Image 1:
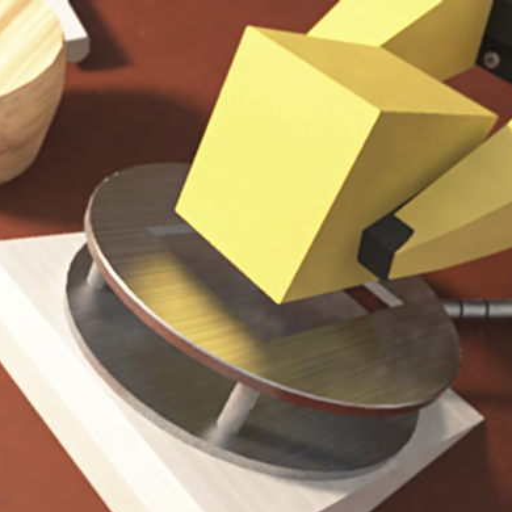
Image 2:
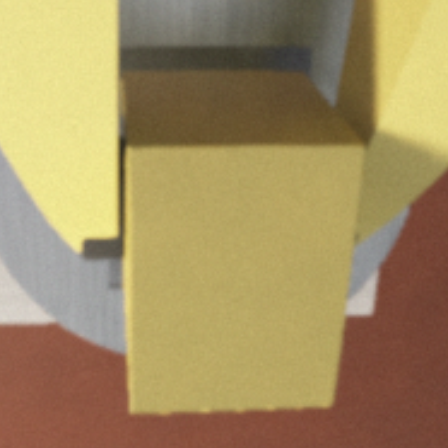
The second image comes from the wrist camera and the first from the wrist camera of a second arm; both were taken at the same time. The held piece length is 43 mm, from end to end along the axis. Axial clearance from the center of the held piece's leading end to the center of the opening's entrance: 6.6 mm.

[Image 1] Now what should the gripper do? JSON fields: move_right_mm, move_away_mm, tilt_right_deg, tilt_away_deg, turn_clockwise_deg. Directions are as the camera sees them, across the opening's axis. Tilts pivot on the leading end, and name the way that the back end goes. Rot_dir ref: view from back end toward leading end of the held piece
{"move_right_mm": -0.1, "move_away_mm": -0.1, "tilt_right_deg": 0, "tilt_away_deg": 0, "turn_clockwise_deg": 0}

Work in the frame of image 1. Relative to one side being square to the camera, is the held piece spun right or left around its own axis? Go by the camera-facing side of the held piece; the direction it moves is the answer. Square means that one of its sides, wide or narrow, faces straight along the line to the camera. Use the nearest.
Left
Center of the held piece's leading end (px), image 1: (291, 244)
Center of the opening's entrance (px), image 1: (280, 267)
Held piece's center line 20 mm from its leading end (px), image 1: (329, 171)
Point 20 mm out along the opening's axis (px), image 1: (316, 196)
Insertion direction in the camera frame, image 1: [-0.34, 0.77, 0.54]
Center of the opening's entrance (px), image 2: (206, 173)
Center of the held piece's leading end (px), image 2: (210, 184)
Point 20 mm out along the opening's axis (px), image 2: (218, 212)
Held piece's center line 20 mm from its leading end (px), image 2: (223, 226)
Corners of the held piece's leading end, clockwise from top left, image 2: (121, 71), (302, 70), (287, 286), (124, 289)
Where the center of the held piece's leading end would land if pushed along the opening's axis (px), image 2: (206, 172)
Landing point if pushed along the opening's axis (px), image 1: (280, 267)
